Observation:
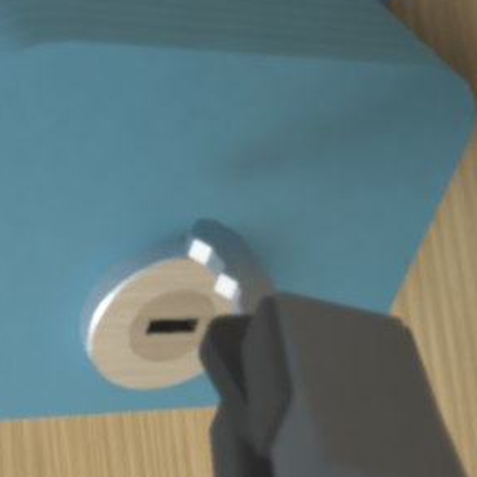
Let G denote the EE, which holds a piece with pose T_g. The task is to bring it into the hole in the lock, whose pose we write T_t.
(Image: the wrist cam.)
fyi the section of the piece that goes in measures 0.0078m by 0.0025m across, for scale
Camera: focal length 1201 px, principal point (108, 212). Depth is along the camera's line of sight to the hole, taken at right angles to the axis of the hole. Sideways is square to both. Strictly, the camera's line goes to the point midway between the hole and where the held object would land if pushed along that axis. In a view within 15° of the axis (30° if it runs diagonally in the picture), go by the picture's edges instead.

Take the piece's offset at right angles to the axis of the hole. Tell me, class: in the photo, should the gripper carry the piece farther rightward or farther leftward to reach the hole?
It should carry it farther leftward.

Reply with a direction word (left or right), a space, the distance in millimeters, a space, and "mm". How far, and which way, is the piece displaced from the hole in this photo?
right 10.7 mm

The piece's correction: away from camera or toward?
Away from the camera.

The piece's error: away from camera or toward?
Toward the camera.
